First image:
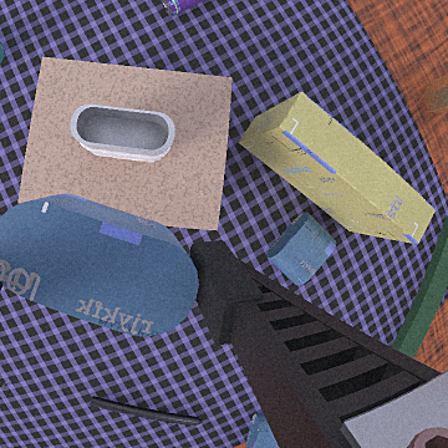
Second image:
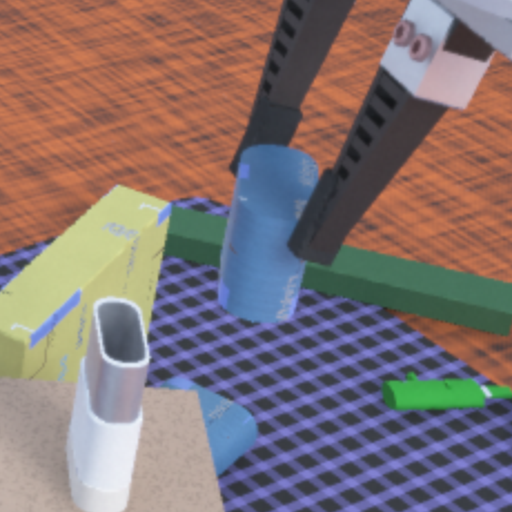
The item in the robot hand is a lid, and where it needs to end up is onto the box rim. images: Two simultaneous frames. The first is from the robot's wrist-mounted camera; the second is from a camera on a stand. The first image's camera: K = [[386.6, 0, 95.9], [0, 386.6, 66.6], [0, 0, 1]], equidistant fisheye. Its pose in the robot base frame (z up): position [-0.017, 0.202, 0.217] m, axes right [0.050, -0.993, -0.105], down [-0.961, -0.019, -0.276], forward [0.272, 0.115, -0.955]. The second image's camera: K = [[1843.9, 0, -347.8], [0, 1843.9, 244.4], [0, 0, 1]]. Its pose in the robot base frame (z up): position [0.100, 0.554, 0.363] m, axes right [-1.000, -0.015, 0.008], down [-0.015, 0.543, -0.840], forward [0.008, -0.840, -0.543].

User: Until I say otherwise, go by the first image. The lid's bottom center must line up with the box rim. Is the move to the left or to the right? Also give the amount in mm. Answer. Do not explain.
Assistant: Right, 3.6 mm
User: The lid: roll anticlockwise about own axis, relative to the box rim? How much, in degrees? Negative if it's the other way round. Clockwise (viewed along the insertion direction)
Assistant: -11
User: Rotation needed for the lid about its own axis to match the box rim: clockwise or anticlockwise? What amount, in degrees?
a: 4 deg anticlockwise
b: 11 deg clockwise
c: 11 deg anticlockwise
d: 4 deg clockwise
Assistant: c
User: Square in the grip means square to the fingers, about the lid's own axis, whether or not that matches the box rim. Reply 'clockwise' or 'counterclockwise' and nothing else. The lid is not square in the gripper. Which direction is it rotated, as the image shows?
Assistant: clockwise
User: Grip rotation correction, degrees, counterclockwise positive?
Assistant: +19°
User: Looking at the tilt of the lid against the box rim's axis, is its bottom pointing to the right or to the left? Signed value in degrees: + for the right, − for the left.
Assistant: -1
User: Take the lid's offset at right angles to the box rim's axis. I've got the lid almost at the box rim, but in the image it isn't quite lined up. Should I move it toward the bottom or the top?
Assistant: top
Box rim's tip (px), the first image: (122, 128)
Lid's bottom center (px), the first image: (103, 243)
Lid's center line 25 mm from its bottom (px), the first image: (92, 270)
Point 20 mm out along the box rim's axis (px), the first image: (118, 116)
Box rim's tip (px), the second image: (121, 331)
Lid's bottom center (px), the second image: (256, 282)
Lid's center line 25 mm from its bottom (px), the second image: (277, 186)
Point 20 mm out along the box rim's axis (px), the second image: (134, 259)
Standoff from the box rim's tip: 15.7 mm
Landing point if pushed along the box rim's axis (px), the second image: (244, 338)
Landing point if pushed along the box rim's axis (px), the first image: (109, 232)
